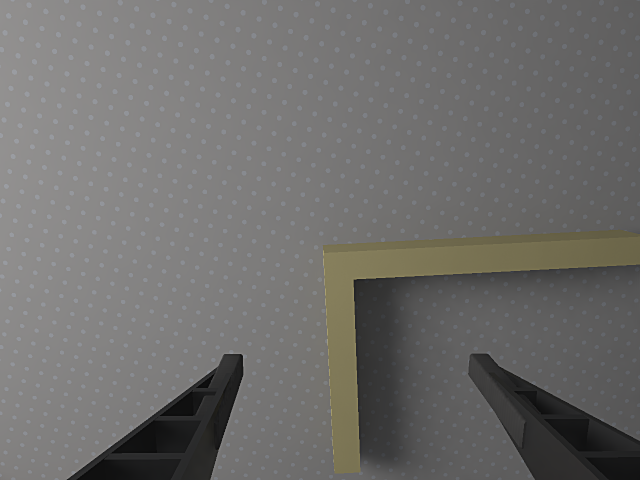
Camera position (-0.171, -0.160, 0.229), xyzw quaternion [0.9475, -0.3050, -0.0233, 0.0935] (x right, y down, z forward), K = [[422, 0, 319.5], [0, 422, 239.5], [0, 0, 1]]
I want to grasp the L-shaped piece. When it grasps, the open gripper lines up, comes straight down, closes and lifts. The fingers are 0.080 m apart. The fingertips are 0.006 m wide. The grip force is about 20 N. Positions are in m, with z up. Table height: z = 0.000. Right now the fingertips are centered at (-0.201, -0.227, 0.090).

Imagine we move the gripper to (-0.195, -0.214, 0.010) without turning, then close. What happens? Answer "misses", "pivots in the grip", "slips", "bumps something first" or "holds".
bumps something first

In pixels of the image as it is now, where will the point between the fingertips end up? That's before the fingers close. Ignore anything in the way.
(338, 268)

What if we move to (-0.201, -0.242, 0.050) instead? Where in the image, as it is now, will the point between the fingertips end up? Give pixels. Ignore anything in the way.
(365, 345)

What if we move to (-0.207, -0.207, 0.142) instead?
(308, 425)

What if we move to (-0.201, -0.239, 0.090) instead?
(375, 389)

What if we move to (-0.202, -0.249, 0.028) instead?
(368, 339)

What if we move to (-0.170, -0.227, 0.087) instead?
(426, 313)

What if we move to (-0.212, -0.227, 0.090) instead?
(332, 380)

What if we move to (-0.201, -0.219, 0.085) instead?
(342, 341)

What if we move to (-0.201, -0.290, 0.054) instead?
(426, 428)
